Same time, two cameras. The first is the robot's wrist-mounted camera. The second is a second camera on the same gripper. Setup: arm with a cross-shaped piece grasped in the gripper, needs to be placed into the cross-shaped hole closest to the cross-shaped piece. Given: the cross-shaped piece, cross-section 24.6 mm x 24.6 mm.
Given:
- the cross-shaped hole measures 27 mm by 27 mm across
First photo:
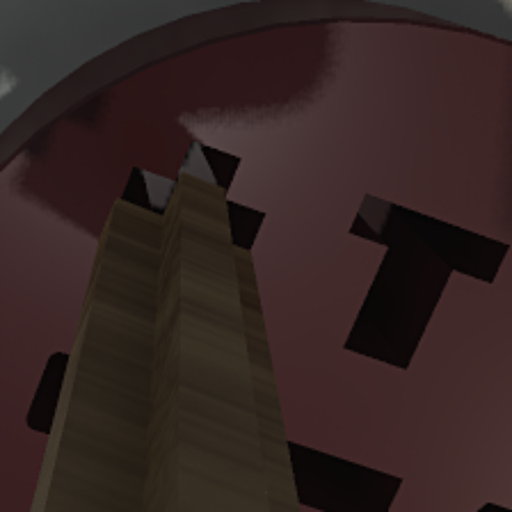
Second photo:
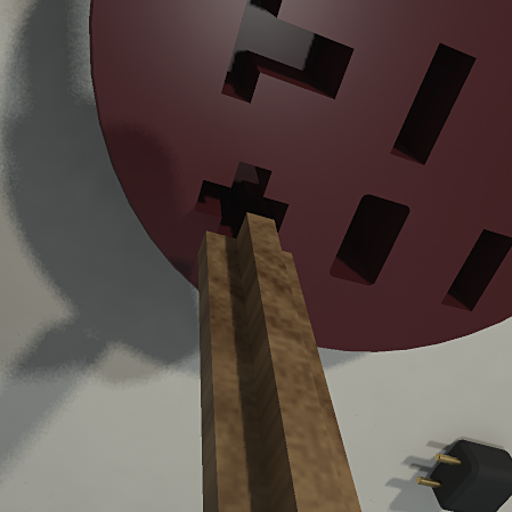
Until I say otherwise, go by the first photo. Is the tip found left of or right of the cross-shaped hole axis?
left
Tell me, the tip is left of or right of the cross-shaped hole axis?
left
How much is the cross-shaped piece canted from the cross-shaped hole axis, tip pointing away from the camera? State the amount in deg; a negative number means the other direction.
2
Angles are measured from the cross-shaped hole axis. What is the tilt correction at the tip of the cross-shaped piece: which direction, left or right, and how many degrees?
Left, 5°
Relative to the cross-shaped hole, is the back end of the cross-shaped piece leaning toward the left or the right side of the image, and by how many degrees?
Toward the left side, 5 degrees
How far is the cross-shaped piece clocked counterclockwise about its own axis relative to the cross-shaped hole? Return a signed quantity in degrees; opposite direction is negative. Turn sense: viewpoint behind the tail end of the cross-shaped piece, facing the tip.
-1
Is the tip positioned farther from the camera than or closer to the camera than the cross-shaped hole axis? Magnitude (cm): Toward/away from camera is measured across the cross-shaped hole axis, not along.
closer, 0.23 cm
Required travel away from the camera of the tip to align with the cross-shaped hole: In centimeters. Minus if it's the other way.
0.23
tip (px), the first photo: [175, 244]
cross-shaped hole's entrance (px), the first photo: [190, 214]
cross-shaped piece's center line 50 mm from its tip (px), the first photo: [171, 369]
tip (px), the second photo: [245, 253]
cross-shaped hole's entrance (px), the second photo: [242, 207]
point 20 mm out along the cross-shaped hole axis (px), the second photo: [247, 236]
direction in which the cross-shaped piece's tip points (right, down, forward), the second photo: [-0.15, -0.61, 0.78]
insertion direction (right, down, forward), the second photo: [-0.15, -0.53, 0.84]
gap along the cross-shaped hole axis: 2.12 cm
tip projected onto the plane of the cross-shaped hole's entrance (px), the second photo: [240, 221]
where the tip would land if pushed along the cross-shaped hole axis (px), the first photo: [165, 209]
